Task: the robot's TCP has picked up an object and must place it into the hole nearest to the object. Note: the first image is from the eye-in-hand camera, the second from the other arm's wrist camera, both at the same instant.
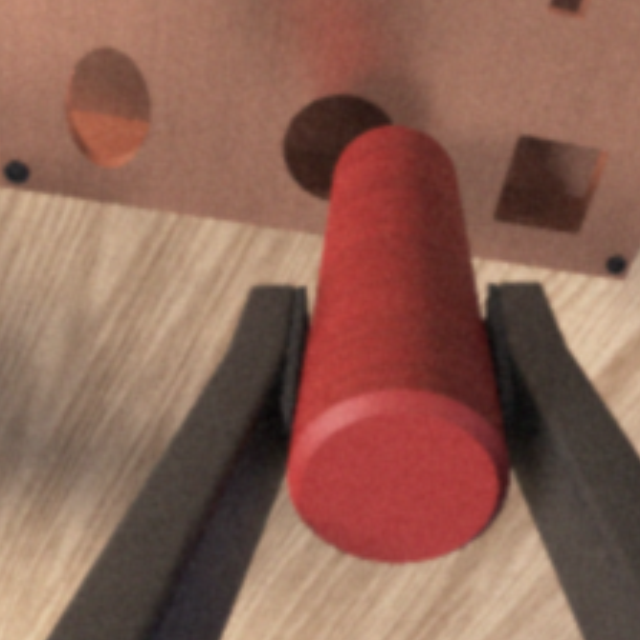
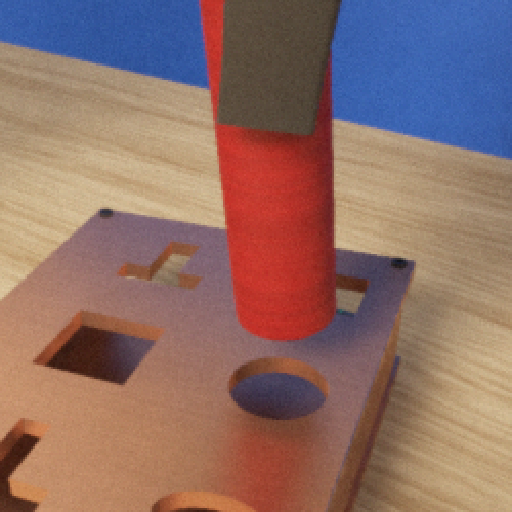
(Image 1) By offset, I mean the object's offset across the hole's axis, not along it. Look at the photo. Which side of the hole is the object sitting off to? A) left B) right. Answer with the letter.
B
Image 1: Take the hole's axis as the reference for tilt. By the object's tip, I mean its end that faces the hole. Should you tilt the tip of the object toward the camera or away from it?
toward
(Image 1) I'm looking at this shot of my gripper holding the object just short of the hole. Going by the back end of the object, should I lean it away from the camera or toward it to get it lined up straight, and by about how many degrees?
Away from the camera, 6°
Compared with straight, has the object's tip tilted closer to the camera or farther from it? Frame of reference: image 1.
Farther from the camera.
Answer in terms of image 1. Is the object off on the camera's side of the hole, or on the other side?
the other side
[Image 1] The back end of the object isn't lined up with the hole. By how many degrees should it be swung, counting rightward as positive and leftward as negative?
+4°
